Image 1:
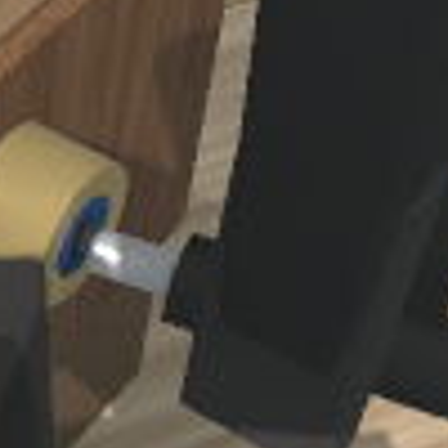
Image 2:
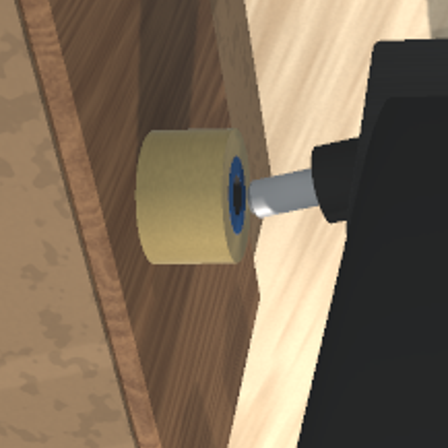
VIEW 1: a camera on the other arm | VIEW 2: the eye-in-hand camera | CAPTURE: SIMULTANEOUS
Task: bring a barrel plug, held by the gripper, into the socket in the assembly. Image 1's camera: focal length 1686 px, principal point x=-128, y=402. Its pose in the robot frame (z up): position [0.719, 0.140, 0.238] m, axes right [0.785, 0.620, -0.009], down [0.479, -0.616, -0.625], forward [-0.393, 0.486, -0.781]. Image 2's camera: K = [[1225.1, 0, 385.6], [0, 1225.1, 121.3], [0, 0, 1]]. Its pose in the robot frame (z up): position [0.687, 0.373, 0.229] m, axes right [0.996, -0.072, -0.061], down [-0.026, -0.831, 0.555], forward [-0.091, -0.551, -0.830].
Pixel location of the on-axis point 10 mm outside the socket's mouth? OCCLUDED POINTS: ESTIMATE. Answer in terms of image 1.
x=153, y=272
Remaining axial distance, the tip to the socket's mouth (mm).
2.0 mm
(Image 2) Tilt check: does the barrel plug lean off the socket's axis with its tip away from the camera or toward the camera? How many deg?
away, 7°
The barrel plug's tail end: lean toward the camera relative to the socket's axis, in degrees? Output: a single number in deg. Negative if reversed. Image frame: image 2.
7
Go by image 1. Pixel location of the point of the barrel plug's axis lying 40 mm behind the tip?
x=418, y=358
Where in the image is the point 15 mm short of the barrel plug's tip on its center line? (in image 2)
x=350, y=179
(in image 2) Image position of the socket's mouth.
x=237, y=195
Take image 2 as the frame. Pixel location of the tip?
x=251, y=200
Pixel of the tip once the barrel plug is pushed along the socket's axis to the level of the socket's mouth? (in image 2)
x=238, y=200
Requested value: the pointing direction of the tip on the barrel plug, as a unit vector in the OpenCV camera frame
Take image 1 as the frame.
[-0.90, -0.34, 0.27]
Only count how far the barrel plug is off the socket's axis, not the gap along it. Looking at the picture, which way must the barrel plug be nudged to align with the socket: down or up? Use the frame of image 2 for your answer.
Up
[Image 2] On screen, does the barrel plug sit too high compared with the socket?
No
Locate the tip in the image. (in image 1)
x=92, y=248
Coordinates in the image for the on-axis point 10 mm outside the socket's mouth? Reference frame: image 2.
x=306, y=193
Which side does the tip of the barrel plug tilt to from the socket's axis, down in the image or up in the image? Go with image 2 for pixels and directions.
down
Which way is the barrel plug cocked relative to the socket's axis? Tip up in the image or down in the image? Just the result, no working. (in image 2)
down
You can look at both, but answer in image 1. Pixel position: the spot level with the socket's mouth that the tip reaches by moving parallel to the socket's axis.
x=78, y=240
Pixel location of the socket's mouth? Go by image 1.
x=83, y=235
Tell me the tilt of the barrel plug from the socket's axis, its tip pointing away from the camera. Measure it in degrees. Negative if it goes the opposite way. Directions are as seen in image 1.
-9
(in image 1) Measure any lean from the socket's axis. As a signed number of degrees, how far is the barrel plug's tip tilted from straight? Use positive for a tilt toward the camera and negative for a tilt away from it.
+9°
